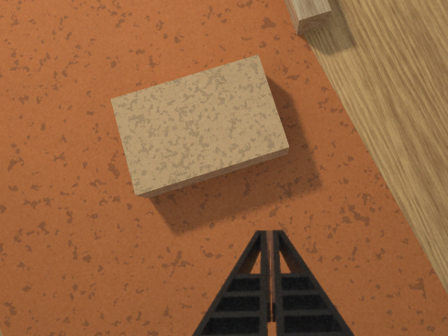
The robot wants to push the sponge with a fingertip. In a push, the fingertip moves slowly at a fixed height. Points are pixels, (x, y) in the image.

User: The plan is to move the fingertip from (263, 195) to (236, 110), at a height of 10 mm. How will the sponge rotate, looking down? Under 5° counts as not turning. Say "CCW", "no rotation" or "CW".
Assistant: CCW
